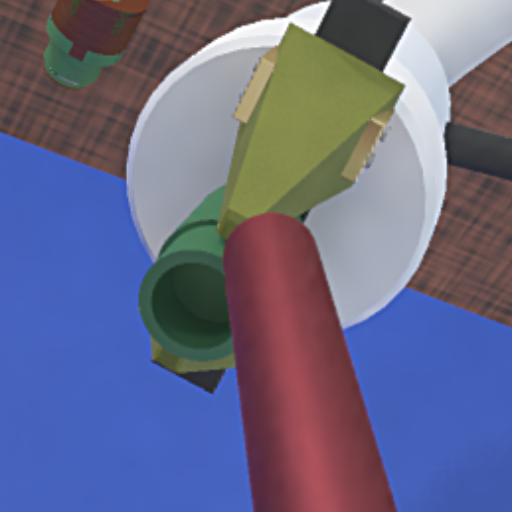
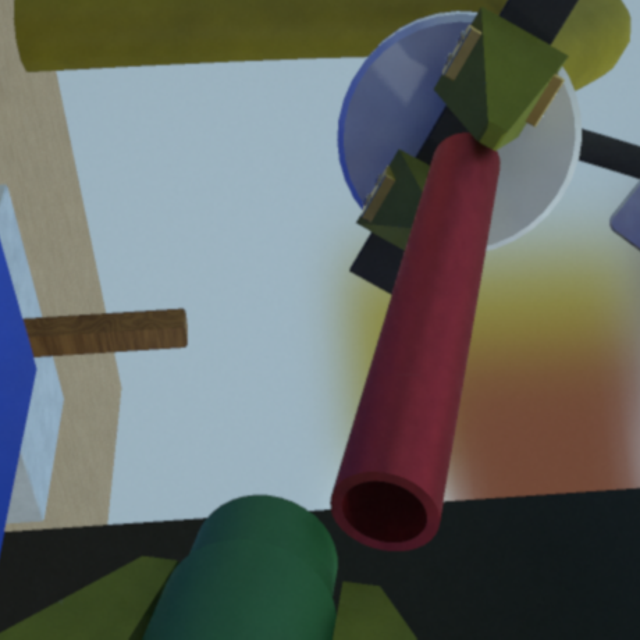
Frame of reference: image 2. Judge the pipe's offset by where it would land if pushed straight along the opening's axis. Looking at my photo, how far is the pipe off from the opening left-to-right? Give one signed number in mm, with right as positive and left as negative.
+19 mm
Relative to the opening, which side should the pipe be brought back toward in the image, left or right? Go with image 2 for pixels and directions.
Left
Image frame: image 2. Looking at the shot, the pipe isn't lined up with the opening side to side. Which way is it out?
Right
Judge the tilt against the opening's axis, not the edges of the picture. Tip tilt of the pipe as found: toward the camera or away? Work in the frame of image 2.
As found, the tip is tilted 17° away from the camera.
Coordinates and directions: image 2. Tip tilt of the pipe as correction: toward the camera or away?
As correction, the tip should be tilted 17° toward the camera.
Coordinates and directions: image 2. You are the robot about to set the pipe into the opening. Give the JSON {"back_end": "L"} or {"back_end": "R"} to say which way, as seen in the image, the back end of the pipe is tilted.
{"back_end": "R"}
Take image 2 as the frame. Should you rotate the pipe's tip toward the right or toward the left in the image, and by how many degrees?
Toward the right, 4°
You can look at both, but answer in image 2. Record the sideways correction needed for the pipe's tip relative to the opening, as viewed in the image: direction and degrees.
Right, 4°
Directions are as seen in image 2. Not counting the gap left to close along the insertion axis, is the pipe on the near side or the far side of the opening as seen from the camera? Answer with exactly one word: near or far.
near
